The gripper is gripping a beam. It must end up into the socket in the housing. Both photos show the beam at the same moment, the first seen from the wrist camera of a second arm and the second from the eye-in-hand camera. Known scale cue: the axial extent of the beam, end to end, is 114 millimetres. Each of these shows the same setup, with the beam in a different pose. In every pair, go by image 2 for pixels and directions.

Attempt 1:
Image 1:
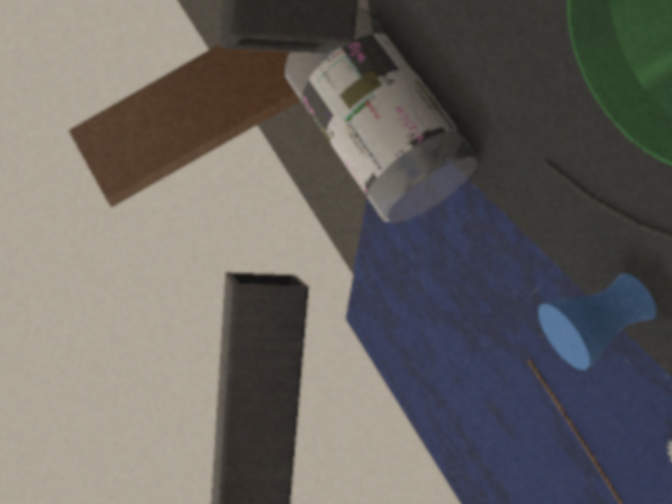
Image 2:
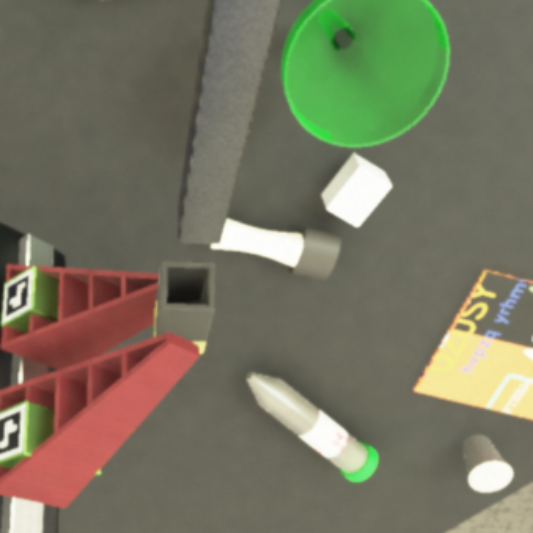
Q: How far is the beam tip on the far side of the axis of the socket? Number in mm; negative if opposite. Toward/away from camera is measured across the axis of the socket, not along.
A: 0.0
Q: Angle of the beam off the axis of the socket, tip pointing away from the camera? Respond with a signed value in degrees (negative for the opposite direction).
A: 0
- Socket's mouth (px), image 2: (187, 284)

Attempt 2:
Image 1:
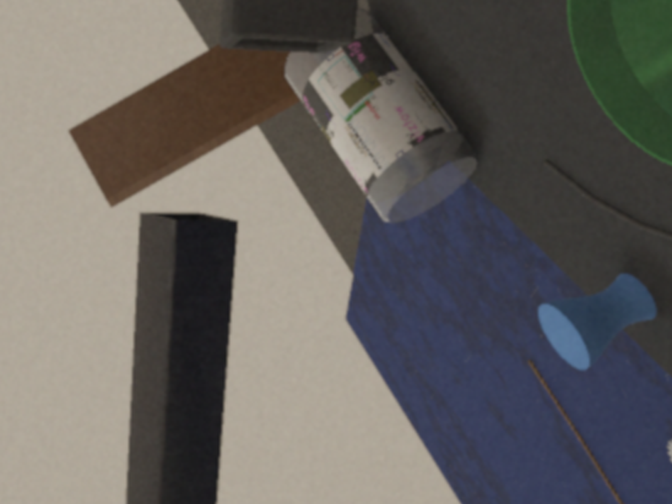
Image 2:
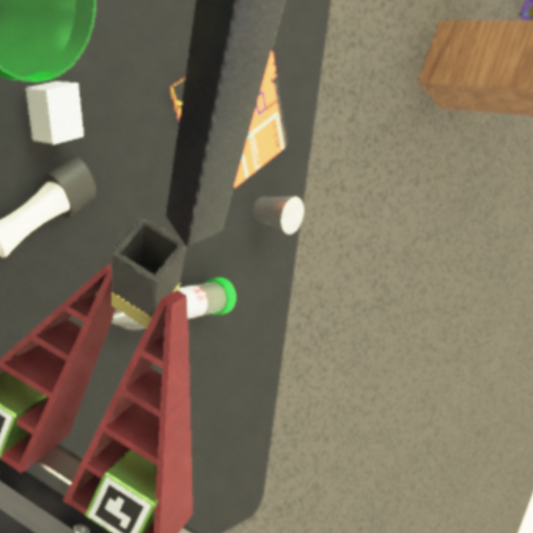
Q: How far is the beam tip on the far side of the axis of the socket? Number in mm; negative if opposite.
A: -4.2
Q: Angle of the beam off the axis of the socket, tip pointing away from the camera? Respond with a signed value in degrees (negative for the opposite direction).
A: 0
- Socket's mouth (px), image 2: (149, 248)
